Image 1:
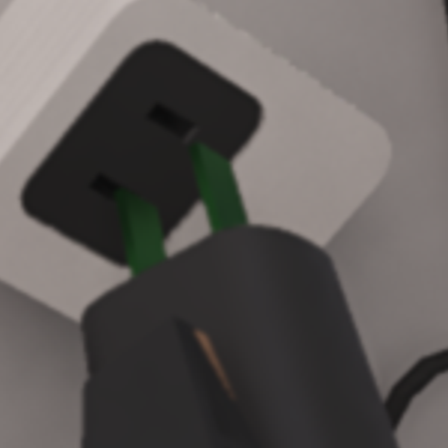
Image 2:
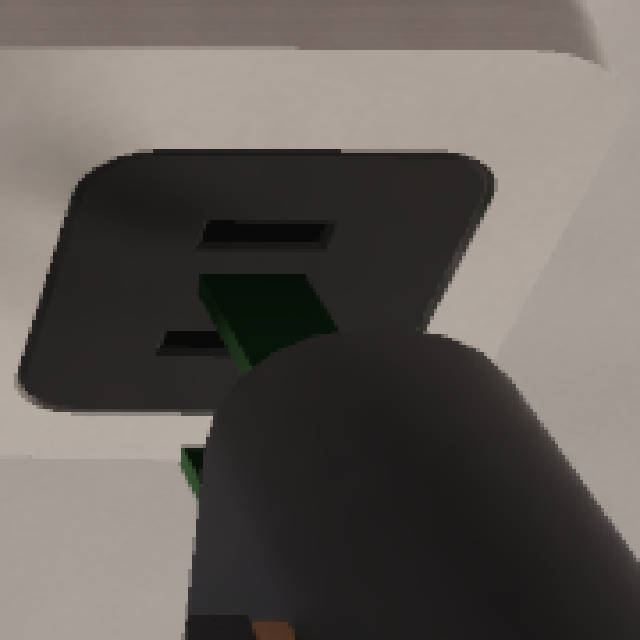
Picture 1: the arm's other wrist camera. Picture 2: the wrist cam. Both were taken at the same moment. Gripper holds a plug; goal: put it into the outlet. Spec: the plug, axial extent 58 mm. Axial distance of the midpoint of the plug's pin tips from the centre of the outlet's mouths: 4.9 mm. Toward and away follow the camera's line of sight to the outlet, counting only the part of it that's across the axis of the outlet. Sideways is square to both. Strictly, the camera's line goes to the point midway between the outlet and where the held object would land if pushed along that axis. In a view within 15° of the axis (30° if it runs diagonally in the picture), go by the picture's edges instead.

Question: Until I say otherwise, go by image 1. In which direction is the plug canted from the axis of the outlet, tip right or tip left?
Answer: Right

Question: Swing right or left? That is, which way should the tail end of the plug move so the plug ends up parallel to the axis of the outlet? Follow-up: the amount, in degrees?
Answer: 24° right

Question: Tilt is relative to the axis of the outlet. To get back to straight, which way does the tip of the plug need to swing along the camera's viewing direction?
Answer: Away from the camera

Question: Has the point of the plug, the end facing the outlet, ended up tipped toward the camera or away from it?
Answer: Toward the camera
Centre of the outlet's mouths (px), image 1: (142, 158)
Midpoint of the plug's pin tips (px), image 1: (171, 175)
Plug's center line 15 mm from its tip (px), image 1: (194, 271)
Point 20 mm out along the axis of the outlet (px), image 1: (224, 242)
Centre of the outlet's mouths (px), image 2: (242, 291)
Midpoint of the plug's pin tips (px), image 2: (239, 367)
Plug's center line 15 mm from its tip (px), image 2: (324, 524)
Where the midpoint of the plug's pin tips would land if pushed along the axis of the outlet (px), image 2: (220, 298)
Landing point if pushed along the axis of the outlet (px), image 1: (152, 157)

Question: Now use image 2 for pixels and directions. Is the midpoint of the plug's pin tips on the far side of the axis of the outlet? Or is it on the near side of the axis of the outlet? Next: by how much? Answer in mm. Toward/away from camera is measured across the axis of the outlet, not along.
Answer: 0 mm
